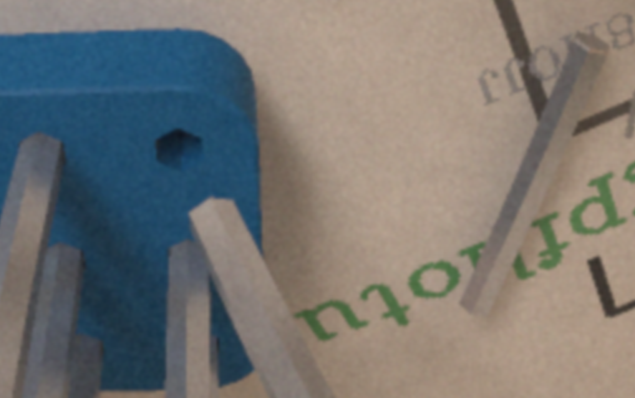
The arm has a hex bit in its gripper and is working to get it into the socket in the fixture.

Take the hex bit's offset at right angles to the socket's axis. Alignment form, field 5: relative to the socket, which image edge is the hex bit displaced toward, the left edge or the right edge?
Right edge
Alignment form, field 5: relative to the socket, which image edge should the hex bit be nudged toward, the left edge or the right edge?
Left edge
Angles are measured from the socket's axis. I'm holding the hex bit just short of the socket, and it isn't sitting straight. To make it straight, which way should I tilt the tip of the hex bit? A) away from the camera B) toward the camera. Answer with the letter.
A
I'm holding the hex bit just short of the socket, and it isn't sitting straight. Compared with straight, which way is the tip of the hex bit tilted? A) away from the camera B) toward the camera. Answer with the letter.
B
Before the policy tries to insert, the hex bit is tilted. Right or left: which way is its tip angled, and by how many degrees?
Left, 19.8 degrees
